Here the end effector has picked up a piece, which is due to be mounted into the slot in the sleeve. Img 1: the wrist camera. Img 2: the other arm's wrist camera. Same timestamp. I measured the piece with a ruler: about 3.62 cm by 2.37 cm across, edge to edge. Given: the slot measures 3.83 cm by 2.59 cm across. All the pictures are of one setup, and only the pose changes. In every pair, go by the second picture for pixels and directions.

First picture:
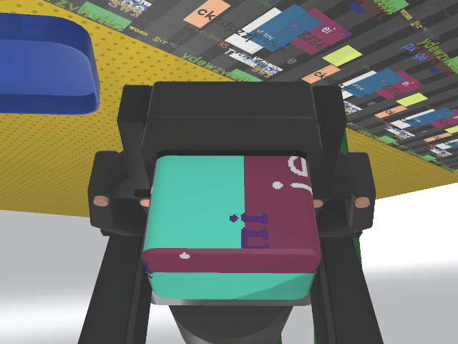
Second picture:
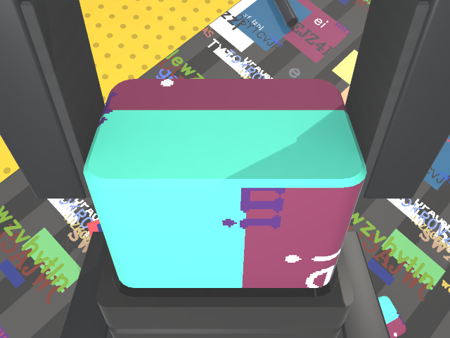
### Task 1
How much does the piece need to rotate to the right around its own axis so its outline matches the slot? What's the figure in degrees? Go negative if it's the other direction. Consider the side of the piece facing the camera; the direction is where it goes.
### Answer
0
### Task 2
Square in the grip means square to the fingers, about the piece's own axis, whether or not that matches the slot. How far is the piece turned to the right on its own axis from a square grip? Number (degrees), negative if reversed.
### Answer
0
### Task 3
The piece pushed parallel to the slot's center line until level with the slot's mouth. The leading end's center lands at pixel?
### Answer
(224, 232)
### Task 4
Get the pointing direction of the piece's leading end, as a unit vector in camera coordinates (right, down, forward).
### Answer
[0.00, 0.71, 0.70]

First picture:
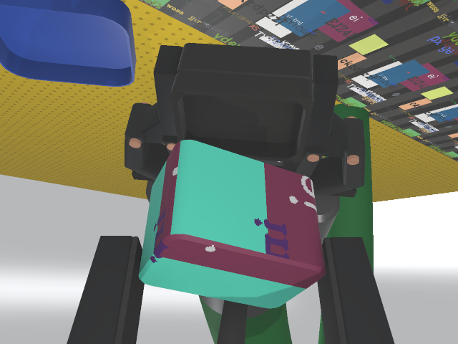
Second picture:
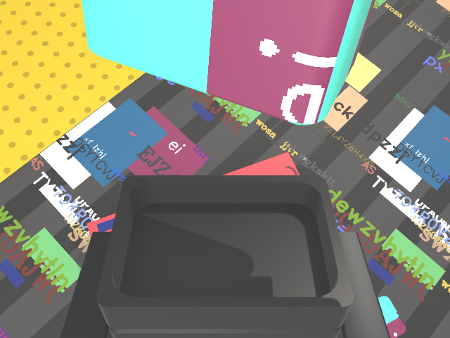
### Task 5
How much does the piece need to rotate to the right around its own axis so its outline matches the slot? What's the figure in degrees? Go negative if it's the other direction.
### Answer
25
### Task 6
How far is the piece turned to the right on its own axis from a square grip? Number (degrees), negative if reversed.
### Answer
-25
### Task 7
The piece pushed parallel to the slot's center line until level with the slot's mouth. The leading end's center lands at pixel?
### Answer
(225, 188)
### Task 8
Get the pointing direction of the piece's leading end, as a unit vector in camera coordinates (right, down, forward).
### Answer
[-0.10, 0.73, 0.68]

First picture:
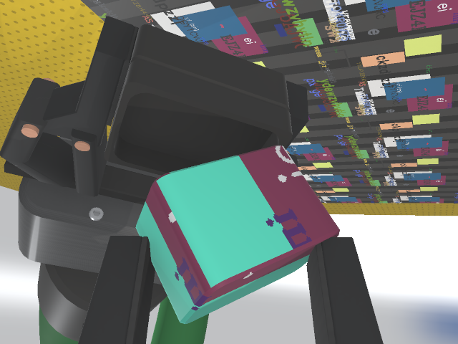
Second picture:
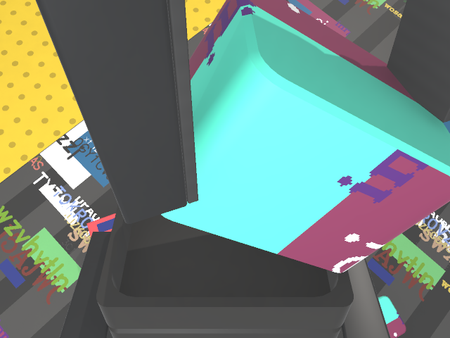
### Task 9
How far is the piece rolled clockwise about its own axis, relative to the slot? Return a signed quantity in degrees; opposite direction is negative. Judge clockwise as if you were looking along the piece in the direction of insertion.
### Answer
-3
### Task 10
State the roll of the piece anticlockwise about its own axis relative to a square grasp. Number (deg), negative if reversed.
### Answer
-24
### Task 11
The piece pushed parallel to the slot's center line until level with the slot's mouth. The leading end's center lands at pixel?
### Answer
(248, 230)
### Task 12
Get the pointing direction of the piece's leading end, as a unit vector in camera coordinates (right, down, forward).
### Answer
[-0.52, 0.61, 0.60]

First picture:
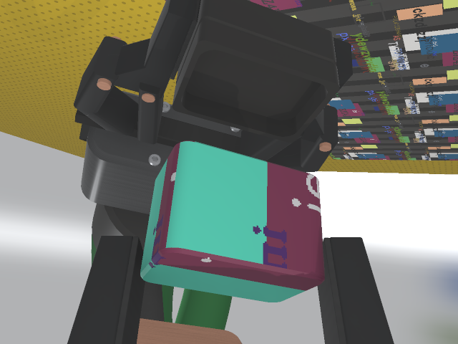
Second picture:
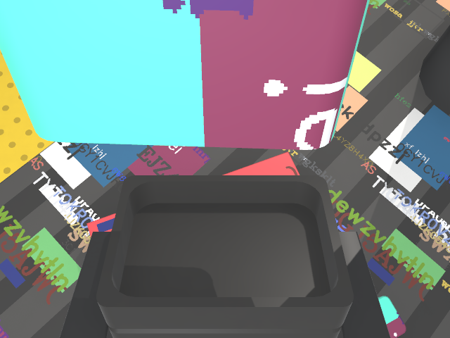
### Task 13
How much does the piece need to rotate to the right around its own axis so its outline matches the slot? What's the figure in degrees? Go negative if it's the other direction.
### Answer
2
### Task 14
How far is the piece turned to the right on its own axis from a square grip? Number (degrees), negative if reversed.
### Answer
-23
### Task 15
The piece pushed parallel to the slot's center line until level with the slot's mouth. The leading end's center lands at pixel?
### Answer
(200, 226)
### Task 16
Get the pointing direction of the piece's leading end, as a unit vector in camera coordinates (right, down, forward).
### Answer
[-0.01, 0.69, 0.73]

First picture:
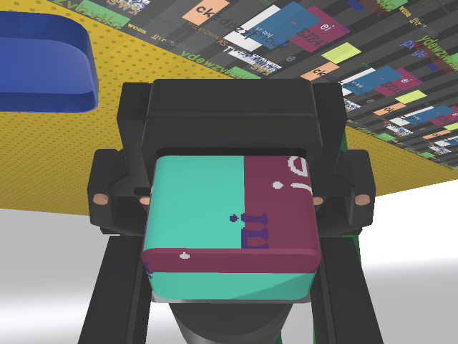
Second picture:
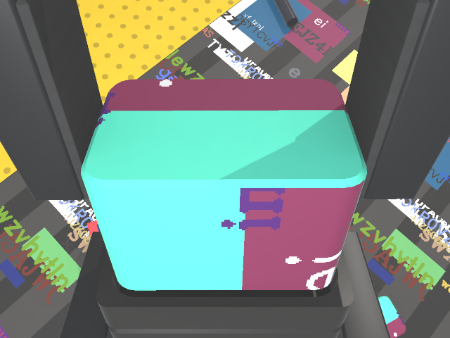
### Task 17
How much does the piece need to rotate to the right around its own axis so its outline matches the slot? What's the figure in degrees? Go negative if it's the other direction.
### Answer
0
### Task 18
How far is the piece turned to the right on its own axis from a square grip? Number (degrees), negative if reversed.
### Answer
0
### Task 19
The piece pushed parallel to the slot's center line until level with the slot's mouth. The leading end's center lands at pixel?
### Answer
(224, 234)
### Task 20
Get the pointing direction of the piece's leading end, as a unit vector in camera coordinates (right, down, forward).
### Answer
[0.00, 0.72, 0.70]
